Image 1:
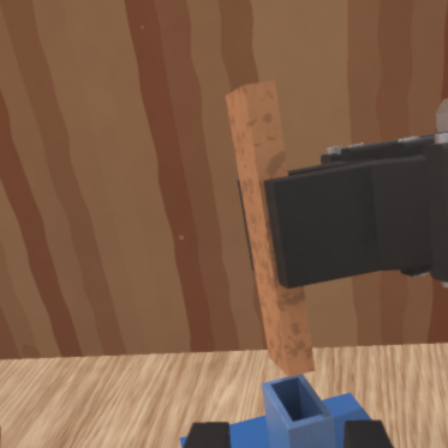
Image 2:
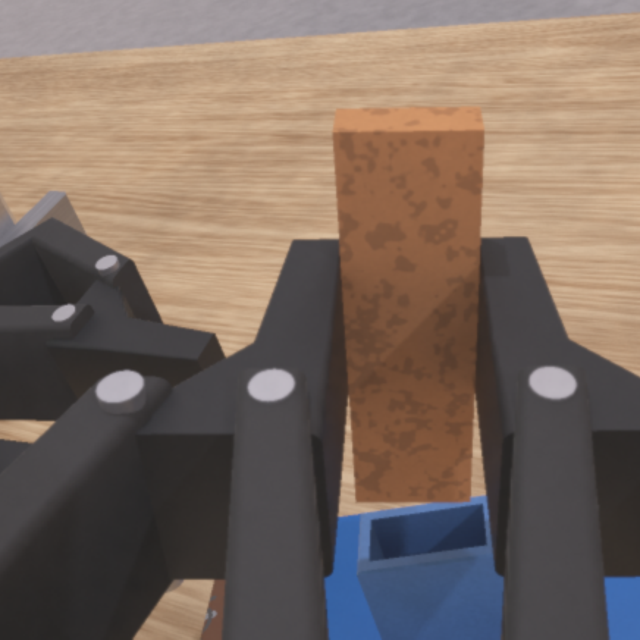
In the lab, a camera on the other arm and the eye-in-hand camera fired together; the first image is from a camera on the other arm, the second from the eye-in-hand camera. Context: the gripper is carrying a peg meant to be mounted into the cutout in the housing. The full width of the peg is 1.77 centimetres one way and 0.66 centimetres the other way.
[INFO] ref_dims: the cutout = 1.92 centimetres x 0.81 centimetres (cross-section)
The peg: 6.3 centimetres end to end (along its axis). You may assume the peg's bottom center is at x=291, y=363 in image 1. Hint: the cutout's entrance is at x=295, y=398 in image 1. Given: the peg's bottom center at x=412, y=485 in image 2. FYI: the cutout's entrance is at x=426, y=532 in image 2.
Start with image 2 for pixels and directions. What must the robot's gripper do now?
Tilt the peg's top 11° to the left and 3° further from the camera, pivoting on its bottom. Then push it straight in.
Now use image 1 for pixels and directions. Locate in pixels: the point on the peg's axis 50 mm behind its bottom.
x=258, y=154
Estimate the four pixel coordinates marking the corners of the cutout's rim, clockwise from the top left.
x=270, y=384, x=298, y=377, x=323, y=413, x=293, y=422
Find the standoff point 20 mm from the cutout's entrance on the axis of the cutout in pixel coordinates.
x=289, y=331
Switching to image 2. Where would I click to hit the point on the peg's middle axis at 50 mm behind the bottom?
x=409, y=214
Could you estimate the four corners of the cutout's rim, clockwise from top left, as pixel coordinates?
x=370, y=519, x=483, y=503, x=487, y=545, x=368, y=561
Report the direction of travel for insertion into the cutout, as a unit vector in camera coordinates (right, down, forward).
[0.22, 0.84, 0.49]
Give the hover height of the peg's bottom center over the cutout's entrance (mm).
11 mm
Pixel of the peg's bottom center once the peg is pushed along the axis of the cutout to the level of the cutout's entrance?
x=426, y=530
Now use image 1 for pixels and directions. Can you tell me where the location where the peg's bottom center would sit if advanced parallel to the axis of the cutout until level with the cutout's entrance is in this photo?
x=294, y=398
